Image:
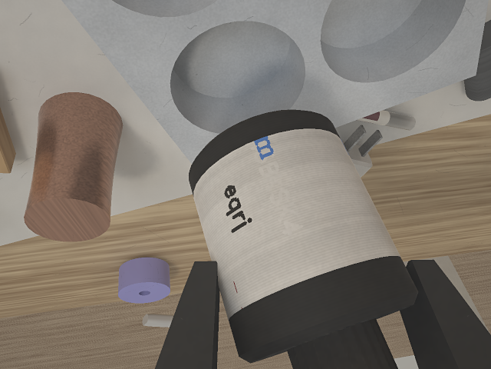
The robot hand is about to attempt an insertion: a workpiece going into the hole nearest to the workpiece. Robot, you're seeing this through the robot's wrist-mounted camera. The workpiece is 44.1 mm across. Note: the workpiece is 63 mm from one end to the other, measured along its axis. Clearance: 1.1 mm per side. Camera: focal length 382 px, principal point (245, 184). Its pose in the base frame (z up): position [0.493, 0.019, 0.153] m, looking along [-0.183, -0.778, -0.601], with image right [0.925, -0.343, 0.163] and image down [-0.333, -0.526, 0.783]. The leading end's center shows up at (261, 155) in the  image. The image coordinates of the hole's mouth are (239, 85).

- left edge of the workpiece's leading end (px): (196, 178)
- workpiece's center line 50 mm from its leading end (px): (328, 329)
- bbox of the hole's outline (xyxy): [170, 21, 305, 134]
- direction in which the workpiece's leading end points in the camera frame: [-0.30, -0.85, 0.42]
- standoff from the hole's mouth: 32.2 mm
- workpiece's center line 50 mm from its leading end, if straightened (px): (305, 328)
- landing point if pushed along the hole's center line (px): (243, 85)
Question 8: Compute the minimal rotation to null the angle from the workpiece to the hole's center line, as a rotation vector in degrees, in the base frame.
[-13, -4, 0]
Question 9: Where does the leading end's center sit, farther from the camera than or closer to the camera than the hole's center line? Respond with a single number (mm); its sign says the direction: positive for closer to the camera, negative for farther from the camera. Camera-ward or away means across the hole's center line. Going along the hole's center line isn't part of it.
-0.6
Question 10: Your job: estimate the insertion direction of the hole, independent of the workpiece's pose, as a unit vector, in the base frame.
[0.00, 0.00, -1.00]
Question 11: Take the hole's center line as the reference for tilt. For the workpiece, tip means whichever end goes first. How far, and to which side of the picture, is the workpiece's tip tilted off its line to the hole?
6° to the left
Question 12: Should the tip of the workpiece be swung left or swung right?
It should be swung right.
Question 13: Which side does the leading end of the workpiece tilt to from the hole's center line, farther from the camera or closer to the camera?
closer
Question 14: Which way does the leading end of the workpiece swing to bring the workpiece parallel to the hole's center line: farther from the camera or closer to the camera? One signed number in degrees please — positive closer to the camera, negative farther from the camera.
-12
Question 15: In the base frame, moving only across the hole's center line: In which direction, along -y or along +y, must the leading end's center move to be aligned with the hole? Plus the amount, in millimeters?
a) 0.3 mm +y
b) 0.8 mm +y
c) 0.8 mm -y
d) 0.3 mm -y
b
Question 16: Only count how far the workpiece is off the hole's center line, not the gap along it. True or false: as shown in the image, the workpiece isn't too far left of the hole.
True
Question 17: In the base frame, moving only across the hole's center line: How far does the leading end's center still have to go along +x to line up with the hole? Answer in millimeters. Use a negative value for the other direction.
-1.2
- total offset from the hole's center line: 1.5 mm
